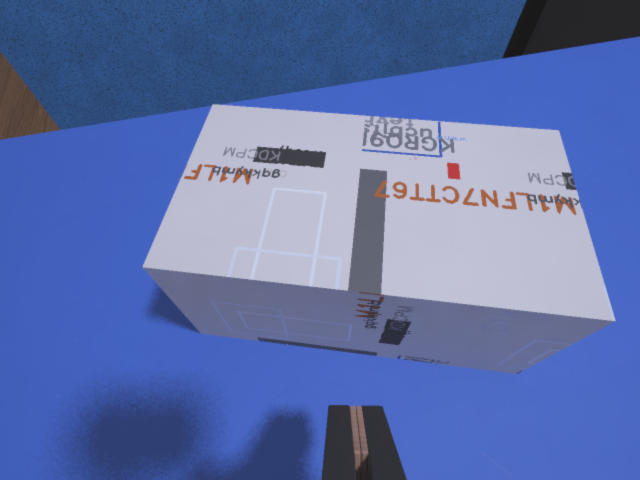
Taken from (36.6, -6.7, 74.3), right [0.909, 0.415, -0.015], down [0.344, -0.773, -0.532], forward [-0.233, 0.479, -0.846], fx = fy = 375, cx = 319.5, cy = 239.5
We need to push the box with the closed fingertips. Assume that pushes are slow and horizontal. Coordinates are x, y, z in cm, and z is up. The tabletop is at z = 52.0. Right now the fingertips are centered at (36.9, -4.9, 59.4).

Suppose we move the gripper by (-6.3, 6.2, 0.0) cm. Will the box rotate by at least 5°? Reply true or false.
true

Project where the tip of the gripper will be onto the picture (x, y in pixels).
(280, 234)

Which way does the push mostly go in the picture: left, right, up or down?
up

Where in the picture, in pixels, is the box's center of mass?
(365, 240)

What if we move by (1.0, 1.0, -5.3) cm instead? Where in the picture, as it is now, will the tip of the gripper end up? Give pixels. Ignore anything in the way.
(374, 427)

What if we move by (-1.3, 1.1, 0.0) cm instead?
(334, 383)

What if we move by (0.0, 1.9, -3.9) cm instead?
(365, 394)

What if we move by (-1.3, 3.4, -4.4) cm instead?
(350, 356)

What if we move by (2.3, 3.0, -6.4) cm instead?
(409, 402)

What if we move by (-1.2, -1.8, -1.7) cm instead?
(305, 465)

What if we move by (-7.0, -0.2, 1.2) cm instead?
(178, 341)

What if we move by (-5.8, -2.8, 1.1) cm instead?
(161, 429)
